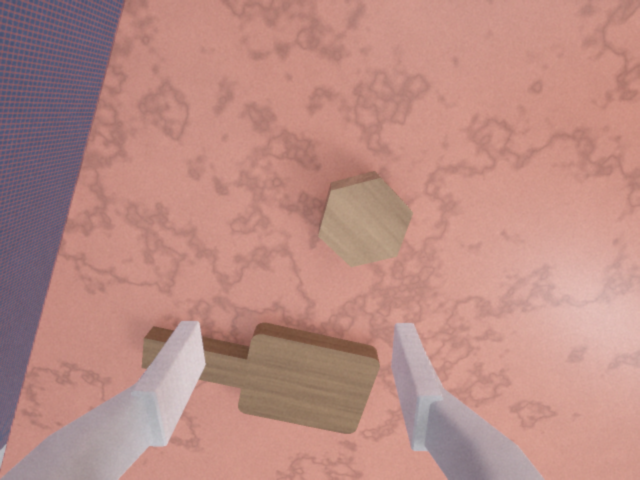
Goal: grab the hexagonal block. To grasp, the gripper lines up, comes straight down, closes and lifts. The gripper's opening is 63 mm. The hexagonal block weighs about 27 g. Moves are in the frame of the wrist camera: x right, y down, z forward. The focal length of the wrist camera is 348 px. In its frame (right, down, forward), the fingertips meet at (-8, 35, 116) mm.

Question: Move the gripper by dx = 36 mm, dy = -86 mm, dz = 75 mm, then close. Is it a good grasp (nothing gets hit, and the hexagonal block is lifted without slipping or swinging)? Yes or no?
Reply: No
